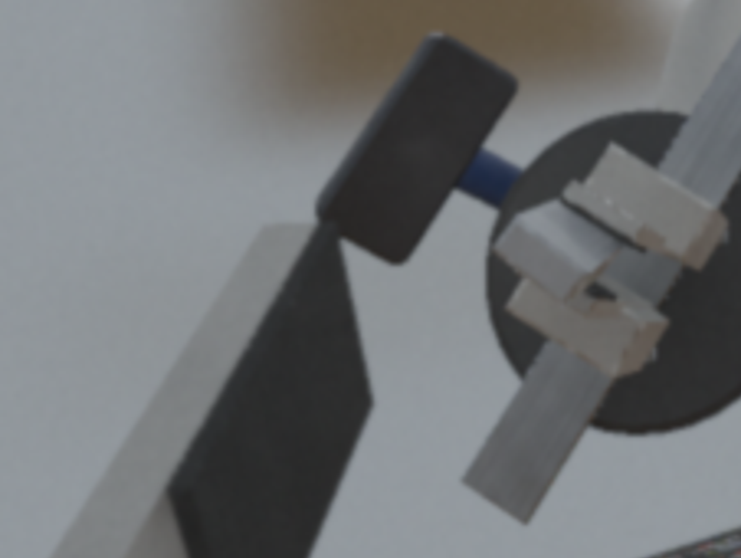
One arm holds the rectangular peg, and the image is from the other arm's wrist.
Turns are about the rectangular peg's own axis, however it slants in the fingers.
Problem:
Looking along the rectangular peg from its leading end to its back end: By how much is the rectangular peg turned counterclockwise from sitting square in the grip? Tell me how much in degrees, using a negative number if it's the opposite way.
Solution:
-6
